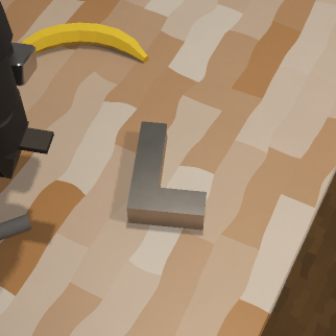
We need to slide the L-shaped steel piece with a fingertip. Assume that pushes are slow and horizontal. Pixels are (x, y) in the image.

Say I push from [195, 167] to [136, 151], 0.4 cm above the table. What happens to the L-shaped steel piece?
It slides, and turns counterclockwise by about 35° (seen from above).
